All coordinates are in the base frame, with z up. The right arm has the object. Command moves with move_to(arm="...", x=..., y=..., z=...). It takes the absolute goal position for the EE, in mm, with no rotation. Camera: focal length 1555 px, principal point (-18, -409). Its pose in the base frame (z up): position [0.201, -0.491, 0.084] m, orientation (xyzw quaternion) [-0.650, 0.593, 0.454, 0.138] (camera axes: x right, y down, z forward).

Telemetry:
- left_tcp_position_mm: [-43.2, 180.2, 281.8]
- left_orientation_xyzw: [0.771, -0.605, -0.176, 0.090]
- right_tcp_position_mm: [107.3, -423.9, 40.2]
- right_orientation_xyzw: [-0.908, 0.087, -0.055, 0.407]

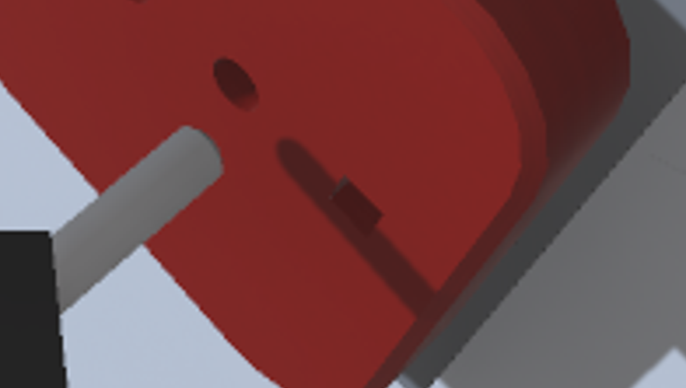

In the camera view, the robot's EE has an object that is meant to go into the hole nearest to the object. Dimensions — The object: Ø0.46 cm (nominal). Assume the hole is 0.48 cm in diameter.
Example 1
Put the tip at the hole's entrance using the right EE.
move_to(arm="right", x=109.2, y=-422.6, z=35.1)
